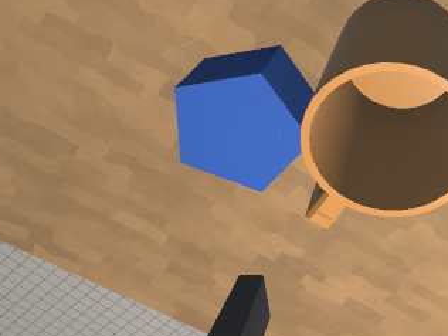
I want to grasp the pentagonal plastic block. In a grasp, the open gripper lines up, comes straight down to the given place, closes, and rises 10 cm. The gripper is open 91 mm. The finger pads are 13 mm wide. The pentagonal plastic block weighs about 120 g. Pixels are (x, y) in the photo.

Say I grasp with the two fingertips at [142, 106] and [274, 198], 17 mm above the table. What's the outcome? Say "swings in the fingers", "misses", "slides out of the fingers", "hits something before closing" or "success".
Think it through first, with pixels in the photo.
Way in: clear.
The fingers overlap it by 21 mm from their tips.
They meet a corner or a slope.
That's too steep for friction to hold.
Answer: slides out of the fingers
